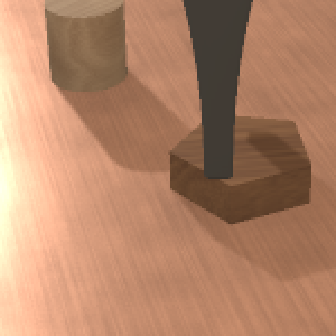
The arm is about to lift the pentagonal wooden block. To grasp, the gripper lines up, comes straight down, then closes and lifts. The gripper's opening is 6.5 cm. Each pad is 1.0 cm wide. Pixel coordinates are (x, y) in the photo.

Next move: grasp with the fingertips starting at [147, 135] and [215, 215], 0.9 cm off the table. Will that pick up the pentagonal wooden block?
No
